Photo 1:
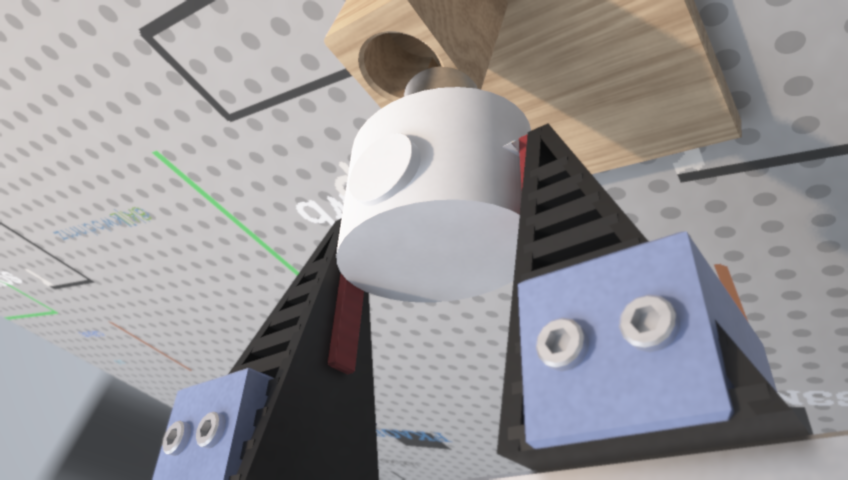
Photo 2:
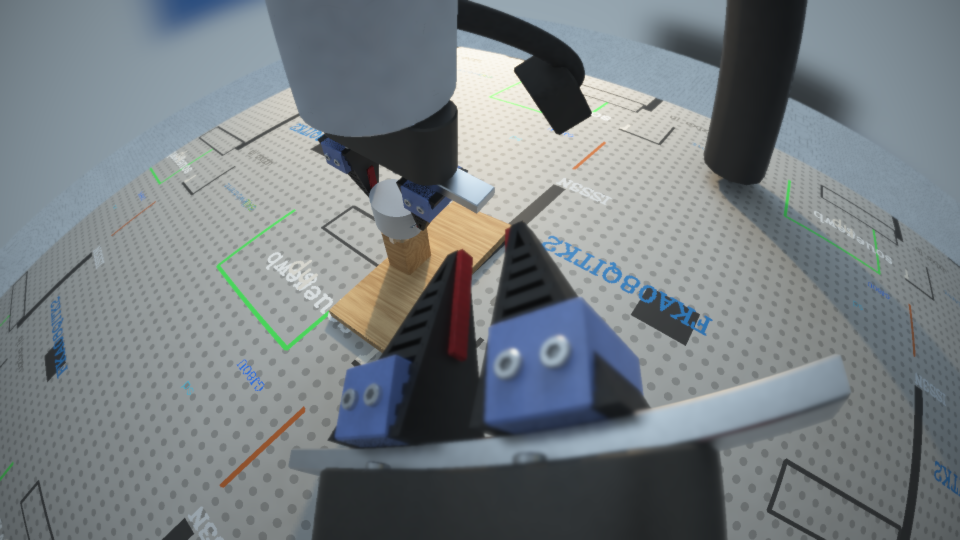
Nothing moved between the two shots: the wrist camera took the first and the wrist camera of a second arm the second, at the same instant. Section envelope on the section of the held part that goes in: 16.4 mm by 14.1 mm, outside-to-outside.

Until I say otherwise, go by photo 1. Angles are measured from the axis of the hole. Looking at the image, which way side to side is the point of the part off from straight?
Left
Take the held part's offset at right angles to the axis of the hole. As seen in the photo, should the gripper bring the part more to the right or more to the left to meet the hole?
It should bring it more to the left.
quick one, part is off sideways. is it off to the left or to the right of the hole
to the right
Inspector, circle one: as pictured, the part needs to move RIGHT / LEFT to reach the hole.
Left
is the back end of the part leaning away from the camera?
no
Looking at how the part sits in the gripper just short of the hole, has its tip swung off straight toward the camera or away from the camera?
Its tip has swung 4° away from the camera.
